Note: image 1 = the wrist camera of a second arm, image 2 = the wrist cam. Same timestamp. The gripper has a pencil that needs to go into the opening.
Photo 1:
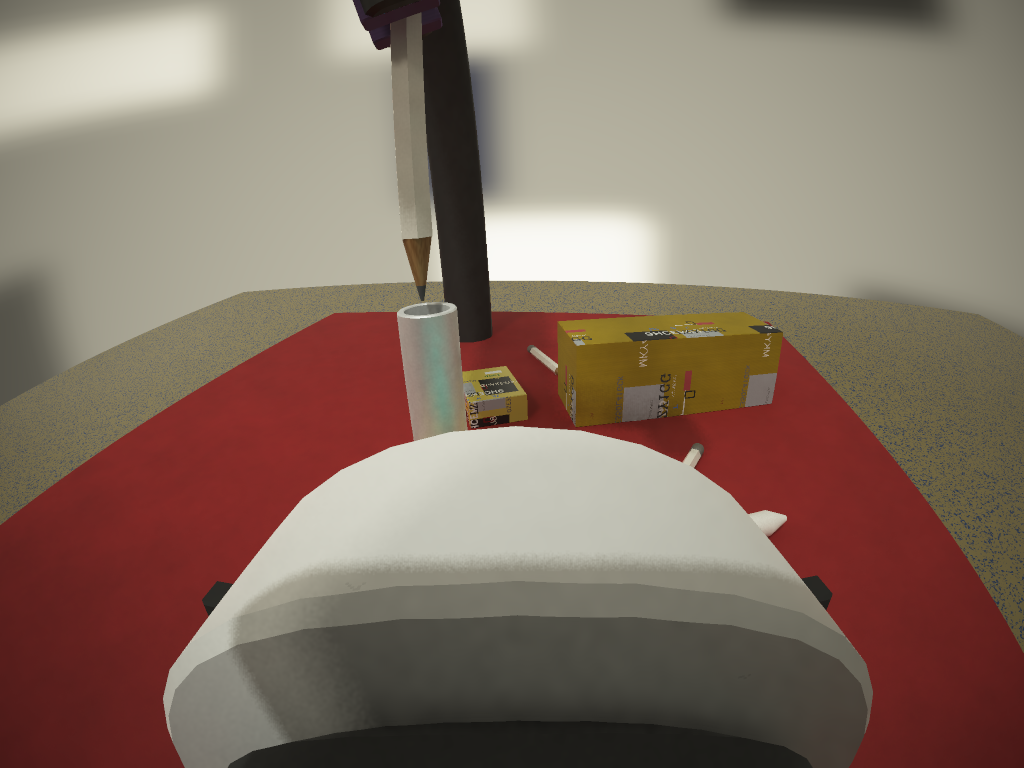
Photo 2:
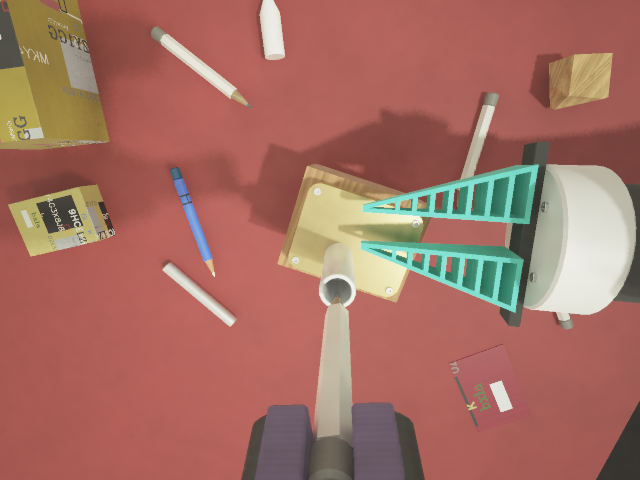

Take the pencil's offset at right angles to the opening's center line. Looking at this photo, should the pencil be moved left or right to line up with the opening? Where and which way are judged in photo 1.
It should be moved right.
